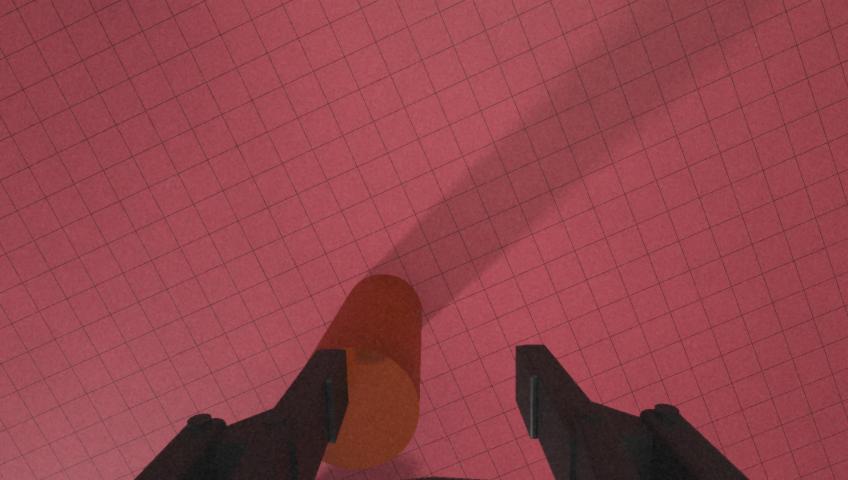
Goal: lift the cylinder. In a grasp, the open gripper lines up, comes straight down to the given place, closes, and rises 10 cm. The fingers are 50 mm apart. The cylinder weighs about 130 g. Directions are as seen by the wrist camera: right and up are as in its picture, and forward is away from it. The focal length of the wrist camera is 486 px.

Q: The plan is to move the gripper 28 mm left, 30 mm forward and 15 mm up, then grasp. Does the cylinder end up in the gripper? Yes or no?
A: No

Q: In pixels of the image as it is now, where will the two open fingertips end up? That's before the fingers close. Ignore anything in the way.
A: (283, 310) and (422, 307)

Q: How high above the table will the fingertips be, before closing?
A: 80 mm
